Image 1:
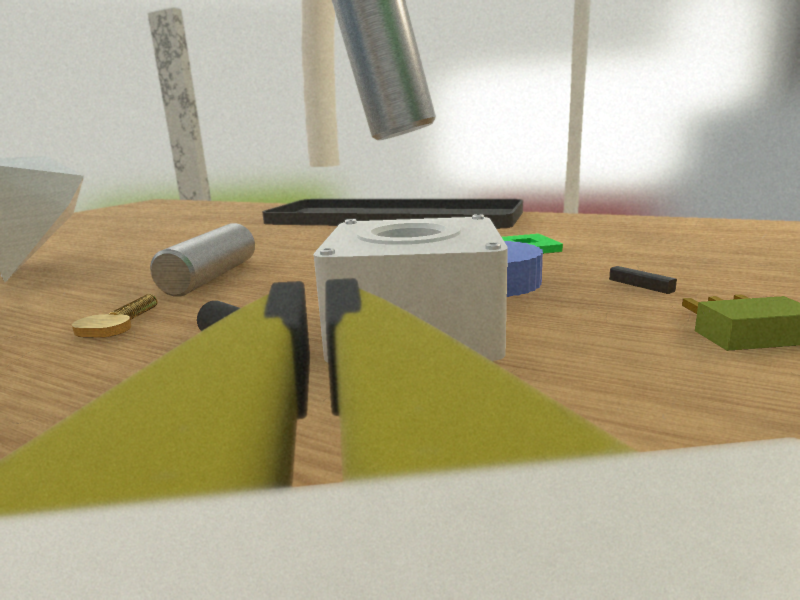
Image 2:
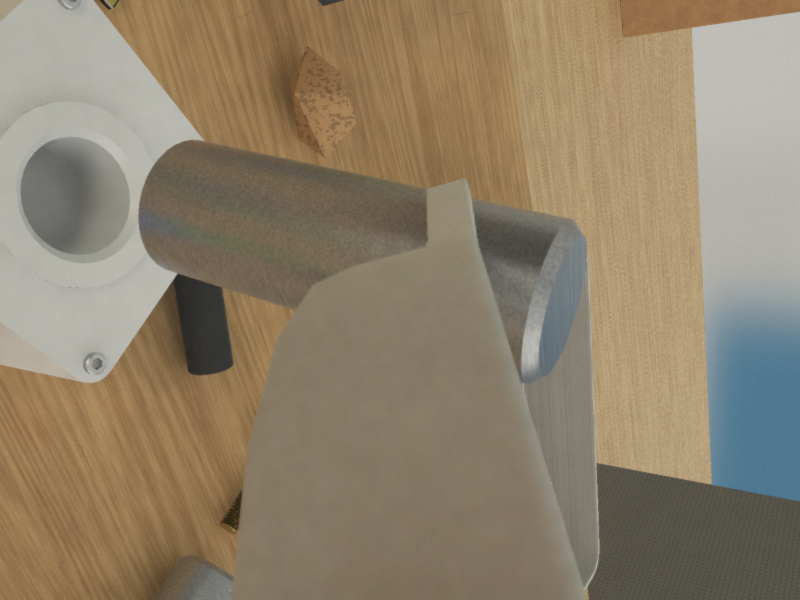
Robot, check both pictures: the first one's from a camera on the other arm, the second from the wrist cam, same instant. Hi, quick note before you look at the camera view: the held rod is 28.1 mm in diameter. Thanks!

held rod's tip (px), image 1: (405, 132)
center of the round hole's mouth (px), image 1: (408, 229)
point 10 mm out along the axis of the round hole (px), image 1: (407, 206)
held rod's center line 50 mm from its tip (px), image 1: (369, 5)
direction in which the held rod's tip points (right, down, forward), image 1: [0.28, 0.93, 0.23]
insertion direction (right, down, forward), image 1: [0.05, 0.95, 0.32]
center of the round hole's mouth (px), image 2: (83, 196)
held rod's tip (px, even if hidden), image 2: (182, 205)
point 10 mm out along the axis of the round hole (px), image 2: (108, 195)
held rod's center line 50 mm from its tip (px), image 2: (389, 259)
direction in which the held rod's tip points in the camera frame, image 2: [-0.88, -0.25, 0.41]
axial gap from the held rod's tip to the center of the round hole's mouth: 40.4 mm
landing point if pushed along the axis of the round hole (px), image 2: (73, 208)
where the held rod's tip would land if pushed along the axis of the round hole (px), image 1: (409, 227)
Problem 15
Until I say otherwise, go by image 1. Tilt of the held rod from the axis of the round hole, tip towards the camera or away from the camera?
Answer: towards
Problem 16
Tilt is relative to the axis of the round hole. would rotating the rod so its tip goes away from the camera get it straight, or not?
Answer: yes
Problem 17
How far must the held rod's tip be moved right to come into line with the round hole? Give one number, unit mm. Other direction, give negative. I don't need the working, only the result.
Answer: -0.3
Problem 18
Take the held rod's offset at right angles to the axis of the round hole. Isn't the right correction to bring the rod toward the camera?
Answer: Yes
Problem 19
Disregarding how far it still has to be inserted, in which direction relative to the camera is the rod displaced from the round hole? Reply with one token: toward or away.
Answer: away
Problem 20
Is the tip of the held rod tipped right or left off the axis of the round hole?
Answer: right
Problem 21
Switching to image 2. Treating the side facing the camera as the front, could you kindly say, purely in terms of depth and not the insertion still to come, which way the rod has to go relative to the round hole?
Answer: Toward the back
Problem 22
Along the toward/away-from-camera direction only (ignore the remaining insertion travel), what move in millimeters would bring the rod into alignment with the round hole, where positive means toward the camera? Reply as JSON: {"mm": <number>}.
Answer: {"mm": -3.0}
